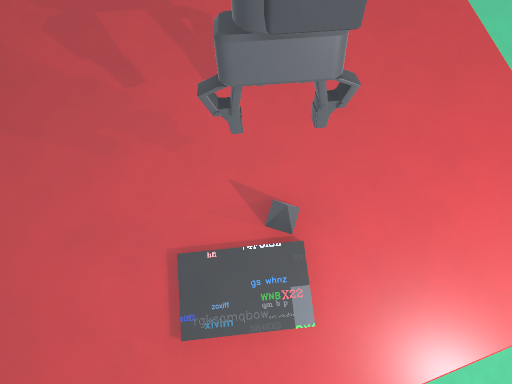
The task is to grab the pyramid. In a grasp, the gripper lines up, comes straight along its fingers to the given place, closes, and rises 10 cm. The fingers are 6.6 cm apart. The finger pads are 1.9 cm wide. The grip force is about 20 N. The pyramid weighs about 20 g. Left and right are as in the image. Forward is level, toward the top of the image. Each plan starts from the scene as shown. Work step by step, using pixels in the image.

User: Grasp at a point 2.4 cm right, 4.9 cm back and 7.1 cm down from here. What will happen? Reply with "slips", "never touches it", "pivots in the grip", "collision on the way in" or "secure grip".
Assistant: Open fingertips: (265, 196) and (325, 191)
Their height above the table: 2.8 cm
Way in: clear.
Between the pads: nothing. They close 0.1 cm to the side of it.
Answer: never touches it

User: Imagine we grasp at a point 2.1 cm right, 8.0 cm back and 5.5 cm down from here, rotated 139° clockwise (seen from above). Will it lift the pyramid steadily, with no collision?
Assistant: Open fingertips: (273, 242) and (317, 197)
Their height above the table: 4.5 cm
Way in: clear.
Between the pads: nothing. They close 0.3 cm short of it.
Answer: No.

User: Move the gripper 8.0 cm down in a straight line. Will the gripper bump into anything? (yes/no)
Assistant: Path of the gripper's tip: (277, 125) to (273, 154)
Height above the table: 10.0 cm to 2.0 cm
Nothing is in the way.
Answer: no
